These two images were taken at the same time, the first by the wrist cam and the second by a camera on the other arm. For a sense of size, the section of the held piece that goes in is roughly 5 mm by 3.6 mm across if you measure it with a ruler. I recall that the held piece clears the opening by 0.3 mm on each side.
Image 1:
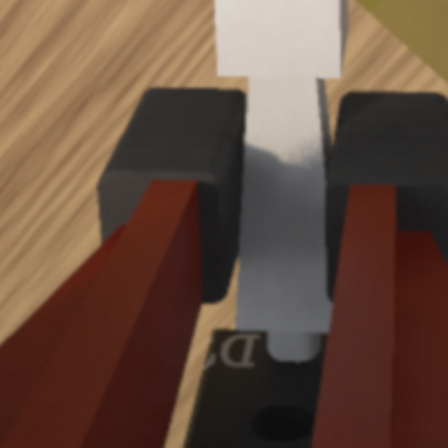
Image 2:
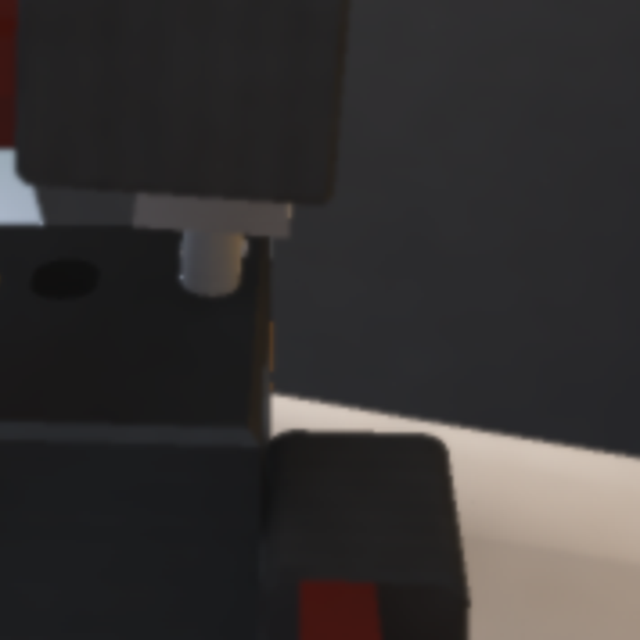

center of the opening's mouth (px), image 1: x=283, y=423
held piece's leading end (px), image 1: x=293, y=349
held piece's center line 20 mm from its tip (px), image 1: x=288, y=163
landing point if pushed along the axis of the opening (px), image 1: x=294, y=351
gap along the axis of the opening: 0.3 mm
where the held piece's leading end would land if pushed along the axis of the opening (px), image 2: x=210, y=281

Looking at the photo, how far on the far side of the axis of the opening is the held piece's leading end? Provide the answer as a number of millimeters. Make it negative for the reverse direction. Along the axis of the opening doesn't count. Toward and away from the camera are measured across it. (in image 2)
-0.9
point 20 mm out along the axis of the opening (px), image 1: x=272, y=234

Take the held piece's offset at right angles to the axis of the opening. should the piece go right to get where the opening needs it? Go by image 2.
no
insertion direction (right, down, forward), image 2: [0.01, 0.94, 0.34]
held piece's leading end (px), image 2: x=210, y=277

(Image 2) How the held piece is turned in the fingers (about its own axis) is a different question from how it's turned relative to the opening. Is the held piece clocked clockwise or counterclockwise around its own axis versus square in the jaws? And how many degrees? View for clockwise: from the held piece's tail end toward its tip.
0.0 degrees

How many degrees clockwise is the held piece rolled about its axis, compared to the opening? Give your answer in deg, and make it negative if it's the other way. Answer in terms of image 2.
-0.2
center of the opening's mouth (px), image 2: x=65, y=278
